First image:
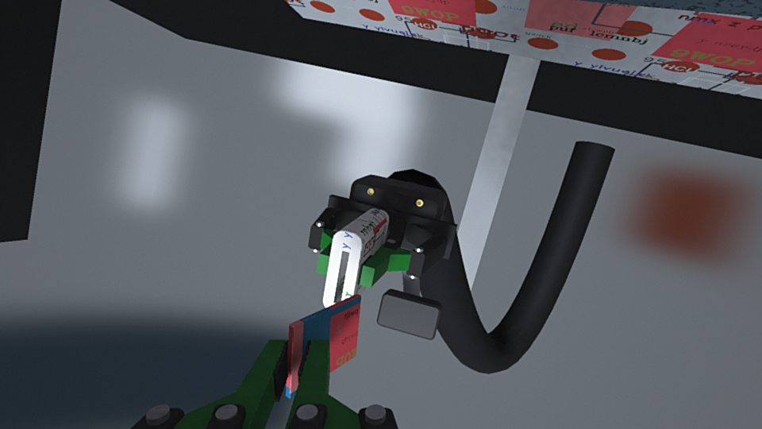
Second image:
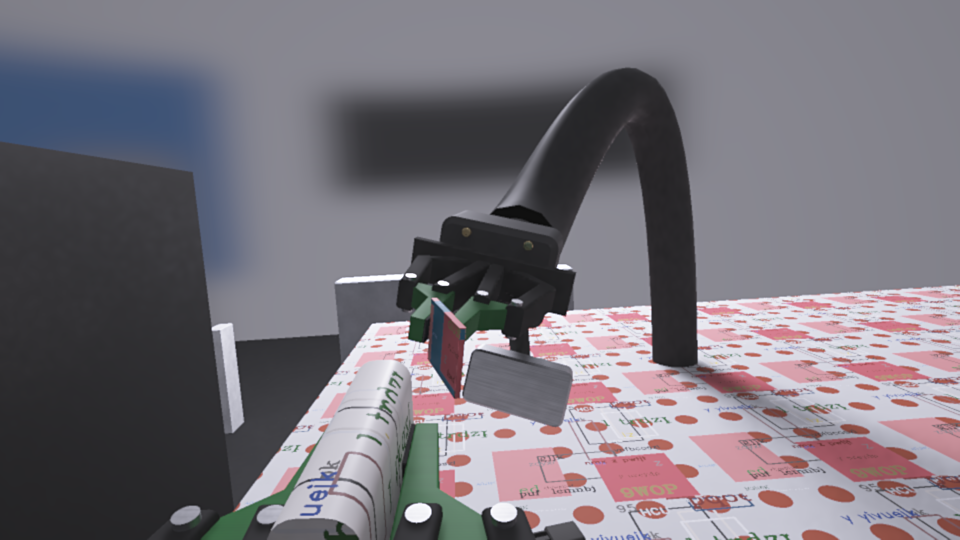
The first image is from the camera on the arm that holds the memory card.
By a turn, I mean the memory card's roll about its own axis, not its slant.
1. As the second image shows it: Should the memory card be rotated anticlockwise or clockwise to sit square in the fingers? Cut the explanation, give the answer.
Clockwise
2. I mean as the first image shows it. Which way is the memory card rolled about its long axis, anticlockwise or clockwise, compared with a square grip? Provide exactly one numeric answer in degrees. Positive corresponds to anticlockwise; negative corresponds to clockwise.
-6.3
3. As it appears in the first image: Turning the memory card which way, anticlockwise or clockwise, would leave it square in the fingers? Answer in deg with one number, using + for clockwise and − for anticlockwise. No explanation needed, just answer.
-6.3
